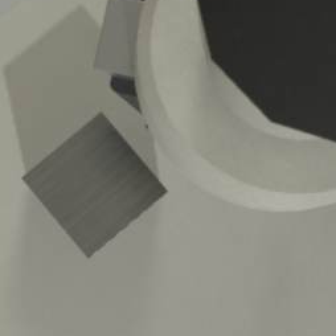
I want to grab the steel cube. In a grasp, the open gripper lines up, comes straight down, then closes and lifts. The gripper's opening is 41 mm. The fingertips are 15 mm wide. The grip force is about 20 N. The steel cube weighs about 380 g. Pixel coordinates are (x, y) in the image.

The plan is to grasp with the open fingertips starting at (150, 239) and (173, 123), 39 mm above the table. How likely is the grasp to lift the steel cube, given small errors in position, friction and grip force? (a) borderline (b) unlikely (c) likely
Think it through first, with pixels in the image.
Way in: clear.
Between the pads: nothing. They close 2 mm short of it.
Answer: b
